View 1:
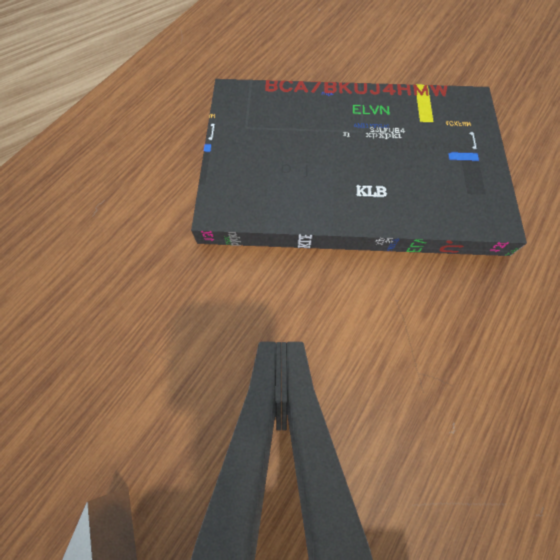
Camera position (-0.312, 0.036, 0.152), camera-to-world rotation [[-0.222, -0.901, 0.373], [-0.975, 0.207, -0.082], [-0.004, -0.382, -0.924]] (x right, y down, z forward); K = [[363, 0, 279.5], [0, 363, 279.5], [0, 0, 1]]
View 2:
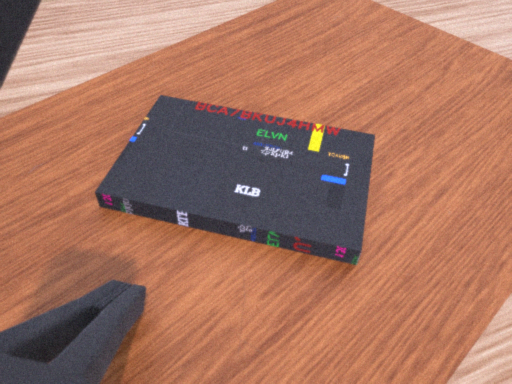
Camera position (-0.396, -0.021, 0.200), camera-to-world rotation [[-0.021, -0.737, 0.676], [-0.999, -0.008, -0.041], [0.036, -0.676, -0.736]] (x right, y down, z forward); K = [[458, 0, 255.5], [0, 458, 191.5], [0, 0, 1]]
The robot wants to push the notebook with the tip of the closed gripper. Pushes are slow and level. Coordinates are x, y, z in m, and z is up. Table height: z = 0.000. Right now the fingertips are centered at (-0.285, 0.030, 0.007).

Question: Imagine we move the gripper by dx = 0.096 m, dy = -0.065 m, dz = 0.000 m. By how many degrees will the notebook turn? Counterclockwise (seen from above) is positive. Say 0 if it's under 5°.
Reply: 0
